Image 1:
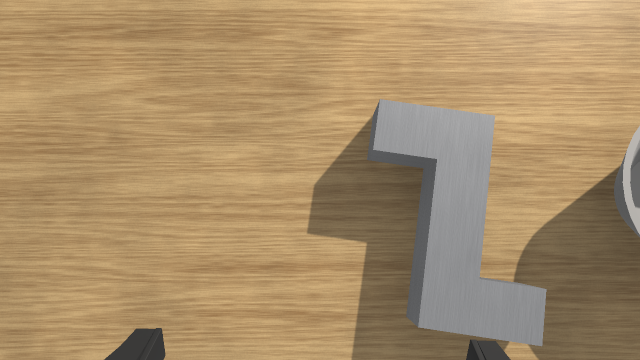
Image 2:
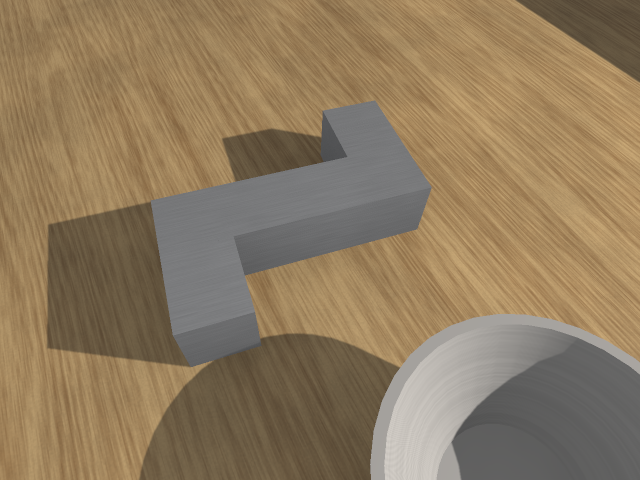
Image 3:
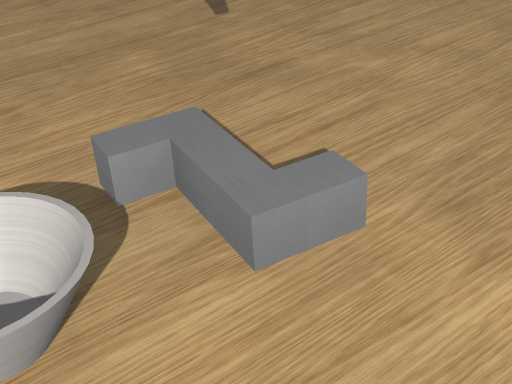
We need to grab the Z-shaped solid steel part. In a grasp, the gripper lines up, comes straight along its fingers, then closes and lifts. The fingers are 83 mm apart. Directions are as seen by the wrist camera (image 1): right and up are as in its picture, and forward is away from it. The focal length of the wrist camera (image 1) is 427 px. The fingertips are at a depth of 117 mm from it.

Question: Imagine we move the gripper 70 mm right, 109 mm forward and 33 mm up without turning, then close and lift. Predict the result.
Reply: It's held firmly, and lifts cleanly.

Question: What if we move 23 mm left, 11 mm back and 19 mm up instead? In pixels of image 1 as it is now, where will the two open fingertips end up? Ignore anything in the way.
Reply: (53, 281) and (388, 293)

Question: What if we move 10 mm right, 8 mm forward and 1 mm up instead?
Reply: (208, 327) and (492, 337)

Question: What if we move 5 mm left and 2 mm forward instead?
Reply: (147, 339) and (446, 349)

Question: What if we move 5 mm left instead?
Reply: (144, 341) and (446, 352)
